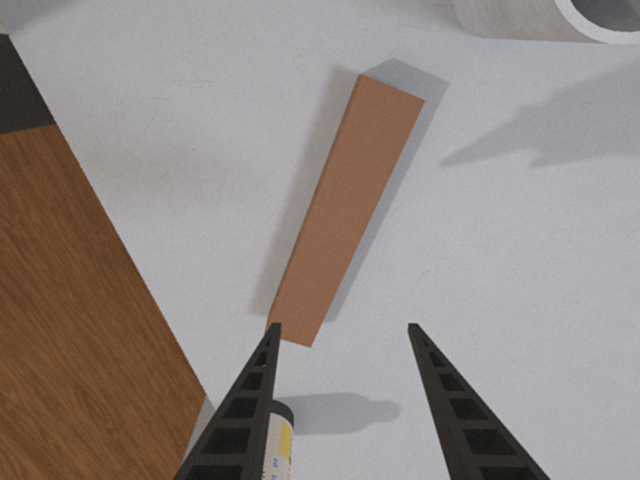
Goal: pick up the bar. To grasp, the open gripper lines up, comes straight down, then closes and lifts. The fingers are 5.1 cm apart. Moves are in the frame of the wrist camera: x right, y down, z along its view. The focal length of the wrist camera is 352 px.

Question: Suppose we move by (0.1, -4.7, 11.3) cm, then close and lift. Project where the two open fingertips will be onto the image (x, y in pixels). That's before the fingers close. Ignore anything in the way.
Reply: (299, 223) and (369, 224)

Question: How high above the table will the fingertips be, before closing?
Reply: 0.5 cm

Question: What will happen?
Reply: It's held firmly, and lifts cleanly.

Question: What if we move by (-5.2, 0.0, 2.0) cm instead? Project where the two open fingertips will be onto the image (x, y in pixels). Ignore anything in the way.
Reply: (173, 315) and (284, 316)

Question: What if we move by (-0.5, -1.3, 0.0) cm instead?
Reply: (270, 293) and (396, 293)

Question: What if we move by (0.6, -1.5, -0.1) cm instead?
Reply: (296, 289) and (423, 289)

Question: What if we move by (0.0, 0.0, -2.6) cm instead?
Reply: (272, 345) and (427, 346)

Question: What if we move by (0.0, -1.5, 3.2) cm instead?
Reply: (288, 281) and (391, 281)

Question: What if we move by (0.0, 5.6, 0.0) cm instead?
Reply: (281, 465) and (407, 465)

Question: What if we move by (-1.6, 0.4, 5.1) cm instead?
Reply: (262, 311) and (355, 312)
